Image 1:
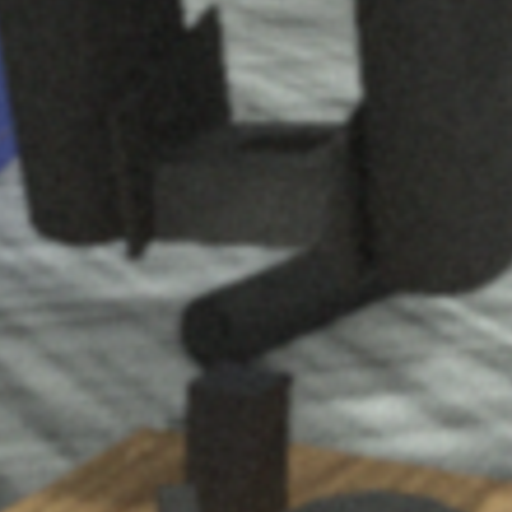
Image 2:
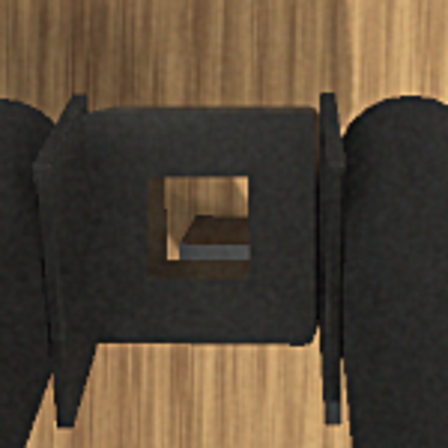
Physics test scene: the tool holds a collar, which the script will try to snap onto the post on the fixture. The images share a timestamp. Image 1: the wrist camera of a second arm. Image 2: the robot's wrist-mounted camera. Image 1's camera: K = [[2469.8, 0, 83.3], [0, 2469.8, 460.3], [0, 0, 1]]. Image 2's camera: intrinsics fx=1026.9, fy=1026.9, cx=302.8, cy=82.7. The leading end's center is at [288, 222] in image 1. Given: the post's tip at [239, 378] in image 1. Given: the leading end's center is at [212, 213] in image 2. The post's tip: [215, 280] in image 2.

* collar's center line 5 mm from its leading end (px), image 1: [285, 170]
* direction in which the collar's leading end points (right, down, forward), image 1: [0.08, 0.95, 0.31]
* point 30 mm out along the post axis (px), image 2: [188, 366]
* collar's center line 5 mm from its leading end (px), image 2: [203, 222]
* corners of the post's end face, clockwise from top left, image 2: [179, 244], [252, 245], [250, 317], [177, 316]
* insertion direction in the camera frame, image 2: [-0.02, -0.02, 1.00]
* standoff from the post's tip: 13 mm
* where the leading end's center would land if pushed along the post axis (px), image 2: [221, 194]
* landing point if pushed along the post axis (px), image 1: [283, 354]
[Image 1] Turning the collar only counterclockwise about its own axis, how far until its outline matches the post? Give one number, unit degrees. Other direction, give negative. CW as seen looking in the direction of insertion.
-2
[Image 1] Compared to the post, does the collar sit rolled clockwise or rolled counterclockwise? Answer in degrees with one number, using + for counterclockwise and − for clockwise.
2
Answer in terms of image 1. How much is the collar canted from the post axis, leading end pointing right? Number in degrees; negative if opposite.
5
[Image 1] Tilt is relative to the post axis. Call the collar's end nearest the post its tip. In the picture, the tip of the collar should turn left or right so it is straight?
left
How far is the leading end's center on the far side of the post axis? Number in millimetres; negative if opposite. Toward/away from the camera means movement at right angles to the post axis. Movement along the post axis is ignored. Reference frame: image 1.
8
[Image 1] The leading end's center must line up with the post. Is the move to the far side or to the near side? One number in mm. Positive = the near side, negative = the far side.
8
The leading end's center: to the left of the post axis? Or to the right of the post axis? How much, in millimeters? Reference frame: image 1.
right, 4 mm
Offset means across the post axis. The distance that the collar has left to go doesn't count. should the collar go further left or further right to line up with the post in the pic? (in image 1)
further left
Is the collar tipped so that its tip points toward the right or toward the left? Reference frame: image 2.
Its tip points toward the right.
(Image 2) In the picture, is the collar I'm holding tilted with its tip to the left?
No
